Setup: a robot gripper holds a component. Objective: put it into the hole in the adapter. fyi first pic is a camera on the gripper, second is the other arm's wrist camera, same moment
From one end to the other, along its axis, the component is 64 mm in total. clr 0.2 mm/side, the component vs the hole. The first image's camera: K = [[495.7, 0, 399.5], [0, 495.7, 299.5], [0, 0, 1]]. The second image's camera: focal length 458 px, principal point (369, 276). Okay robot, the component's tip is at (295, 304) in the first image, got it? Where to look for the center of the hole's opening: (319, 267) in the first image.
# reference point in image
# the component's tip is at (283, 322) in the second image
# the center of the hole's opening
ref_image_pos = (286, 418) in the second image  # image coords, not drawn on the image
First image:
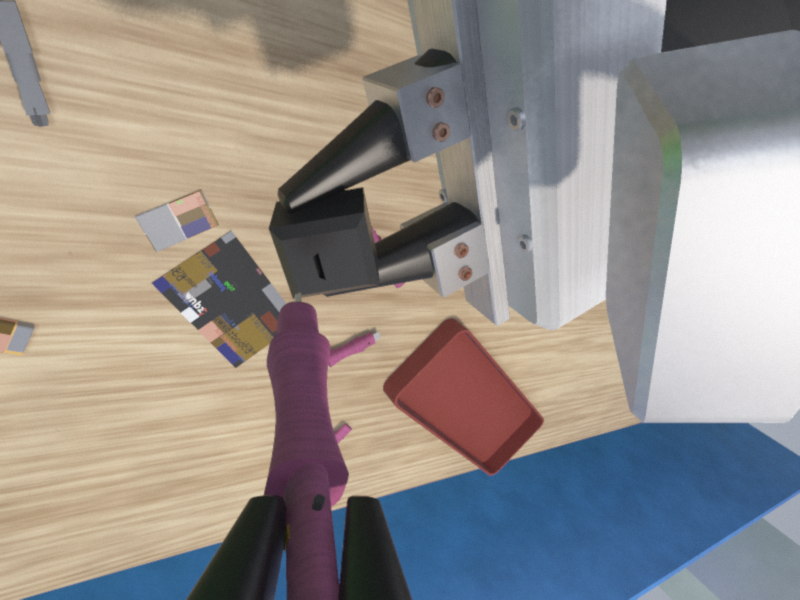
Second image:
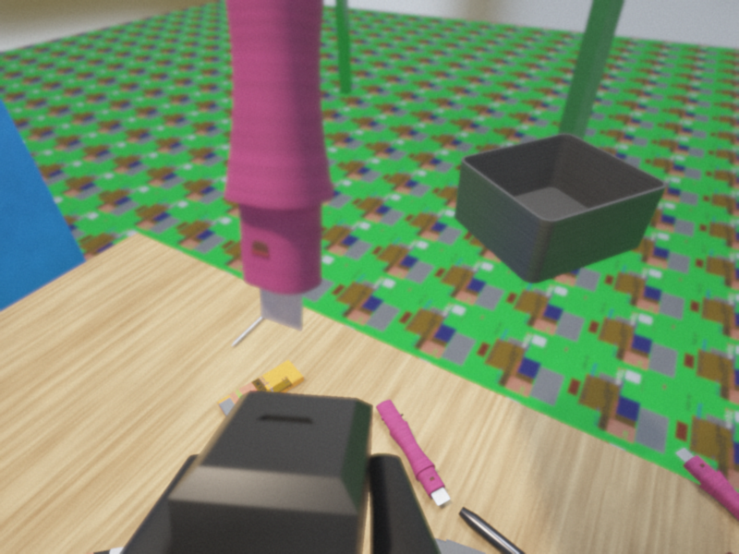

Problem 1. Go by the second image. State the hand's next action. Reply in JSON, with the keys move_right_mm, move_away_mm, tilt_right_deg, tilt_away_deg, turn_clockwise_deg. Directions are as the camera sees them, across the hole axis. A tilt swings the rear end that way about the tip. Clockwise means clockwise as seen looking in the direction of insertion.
{"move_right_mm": 0.2, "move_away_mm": -5.2, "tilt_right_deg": 1, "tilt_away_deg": 8, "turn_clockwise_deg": -26}
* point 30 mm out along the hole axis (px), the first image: (310, 355)
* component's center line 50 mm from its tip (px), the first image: (308, 513)
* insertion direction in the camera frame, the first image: [-0.08, -0.59, 0.80]
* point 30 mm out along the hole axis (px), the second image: (283, 180)
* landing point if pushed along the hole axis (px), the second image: (284, 398)
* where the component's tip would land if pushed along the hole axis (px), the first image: (299, 276)
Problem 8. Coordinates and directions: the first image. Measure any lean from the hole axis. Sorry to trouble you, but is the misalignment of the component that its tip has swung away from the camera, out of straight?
Yes
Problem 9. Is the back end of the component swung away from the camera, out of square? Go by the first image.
No
